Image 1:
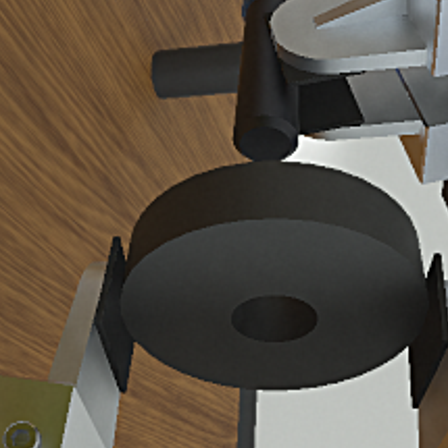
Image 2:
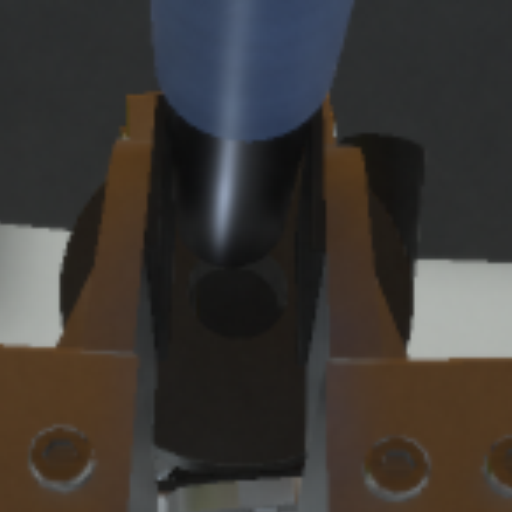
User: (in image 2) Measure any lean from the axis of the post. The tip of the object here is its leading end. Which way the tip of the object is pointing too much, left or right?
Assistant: It points too much to the right.
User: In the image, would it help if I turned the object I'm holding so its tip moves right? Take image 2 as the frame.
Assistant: No
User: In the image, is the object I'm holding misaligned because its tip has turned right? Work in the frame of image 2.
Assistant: Yes
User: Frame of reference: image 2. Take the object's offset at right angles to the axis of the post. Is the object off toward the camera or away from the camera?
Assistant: toward the camera
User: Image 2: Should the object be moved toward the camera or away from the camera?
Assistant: away from the camera
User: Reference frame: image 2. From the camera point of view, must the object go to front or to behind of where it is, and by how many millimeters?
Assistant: To behind, 2.0 mm
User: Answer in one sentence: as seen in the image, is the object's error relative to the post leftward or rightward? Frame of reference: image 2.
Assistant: Its error is rightward.
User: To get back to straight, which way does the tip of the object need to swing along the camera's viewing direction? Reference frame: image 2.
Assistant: Toward the camera
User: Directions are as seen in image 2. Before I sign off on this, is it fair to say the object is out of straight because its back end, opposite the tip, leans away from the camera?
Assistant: No
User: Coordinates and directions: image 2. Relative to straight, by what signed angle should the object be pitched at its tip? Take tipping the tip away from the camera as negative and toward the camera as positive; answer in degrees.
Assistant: +2°
